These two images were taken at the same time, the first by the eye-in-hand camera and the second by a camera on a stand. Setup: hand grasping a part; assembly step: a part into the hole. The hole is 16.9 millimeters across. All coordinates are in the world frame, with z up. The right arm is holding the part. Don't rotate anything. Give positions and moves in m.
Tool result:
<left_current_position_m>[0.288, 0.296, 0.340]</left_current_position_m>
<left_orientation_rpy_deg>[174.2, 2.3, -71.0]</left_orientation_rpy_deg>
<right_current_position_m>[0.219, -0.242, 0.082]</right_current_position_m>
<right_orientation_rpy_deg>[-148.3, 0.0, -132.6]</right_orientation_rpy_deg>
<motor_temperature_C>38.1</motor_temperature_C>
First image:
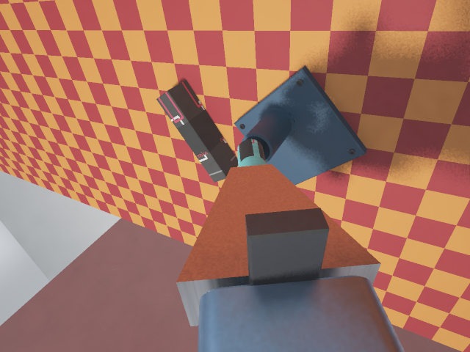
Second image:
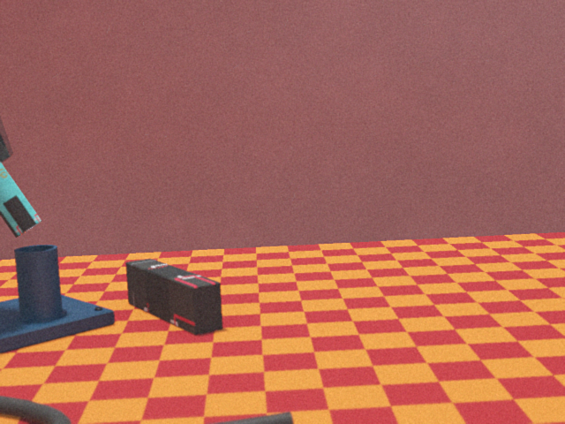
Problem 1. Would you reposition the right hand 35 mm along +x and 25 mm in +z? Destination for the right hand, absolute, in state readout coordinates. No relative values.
[0.254, -0.242, 0.107]
